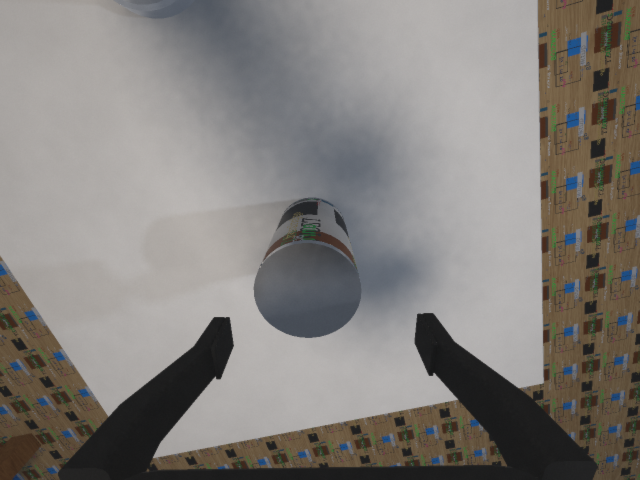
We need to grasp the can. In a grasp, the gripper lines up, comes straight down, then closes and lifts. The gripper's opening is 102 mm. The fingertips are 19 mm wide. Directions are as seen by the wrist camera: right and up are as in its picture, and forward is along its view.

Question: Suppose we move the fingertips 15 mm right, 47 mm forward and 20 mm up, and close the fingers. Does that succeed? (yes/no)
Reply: no
